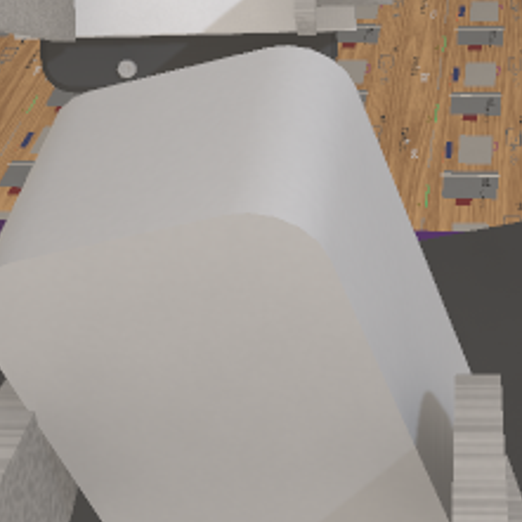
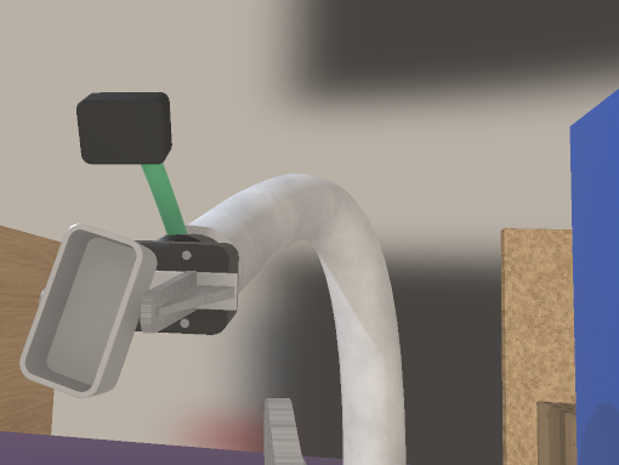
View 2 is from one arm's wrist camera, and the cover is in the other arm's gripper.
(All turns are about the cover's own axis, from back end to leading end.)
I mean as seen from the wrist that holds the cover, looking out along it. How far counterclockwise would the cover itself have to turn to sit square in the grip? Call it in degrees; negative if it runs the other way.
-16
